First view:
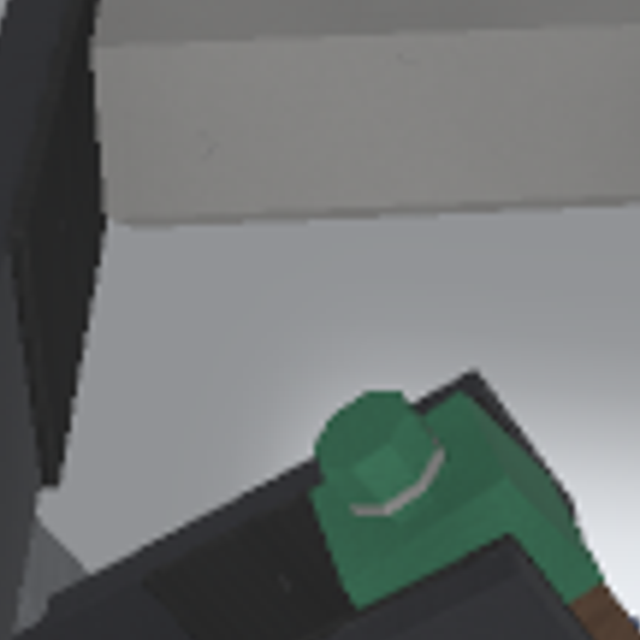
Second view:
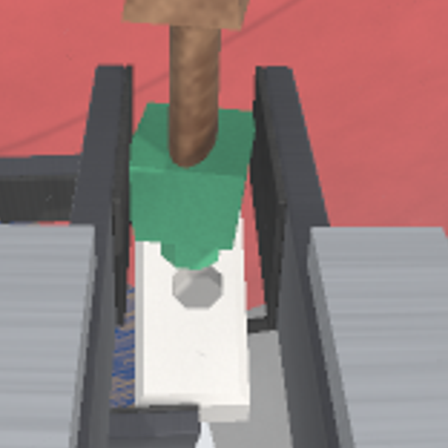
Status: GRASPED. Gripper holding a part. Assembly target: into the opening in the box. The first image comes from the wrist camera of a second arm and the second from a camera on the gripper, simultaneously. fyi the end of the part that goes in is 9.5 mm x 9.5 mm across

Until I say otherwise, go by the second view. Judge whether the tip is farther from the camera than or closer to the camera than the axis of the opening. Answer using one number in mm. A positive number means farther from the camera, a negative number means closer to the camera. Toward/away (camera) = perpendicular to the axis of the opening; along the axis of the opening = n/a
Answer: -4.1
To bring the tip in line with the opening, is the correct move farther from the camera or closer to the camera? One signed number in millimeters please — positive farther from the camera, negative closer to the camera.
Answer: 4.1
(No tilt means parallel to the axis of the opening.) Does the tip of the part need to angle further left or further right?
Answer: Further right
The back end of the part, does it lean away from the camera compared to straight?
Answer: Yes
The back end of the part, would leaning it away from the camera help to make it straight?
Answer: No
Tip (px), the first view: (359, 428)
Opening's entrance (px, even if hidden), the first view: (402, 158)
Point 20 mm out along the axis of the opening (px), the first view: (405, 366)
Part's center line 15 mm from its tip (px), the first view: (444, 536)
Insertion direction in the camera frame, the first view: [-0.02, -0.91, -0.42]
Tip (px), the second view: (191, 253)
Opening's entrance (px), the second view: (197, 285)
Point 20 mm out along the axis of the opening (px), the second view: (194, 244)
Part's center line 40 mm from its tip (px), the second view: (195, 30)
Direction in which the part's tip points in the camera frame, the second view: [-0.02, 0.85, 0.52]
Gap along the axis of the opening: 26.0 mm
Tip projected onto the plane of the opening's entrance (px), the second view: (195, 305)
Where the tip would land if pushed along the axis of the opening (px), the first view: (352, 162)
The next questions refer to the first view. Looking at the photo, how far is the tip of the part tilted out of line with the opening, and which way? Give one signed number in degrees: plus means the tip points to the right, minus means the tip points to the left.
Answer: -30.5°
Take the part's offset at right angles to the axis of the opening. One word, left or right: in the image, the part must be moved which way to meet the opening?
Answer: right
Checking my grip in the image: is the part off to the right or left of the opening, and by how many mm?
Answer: Left, 4.1 mm
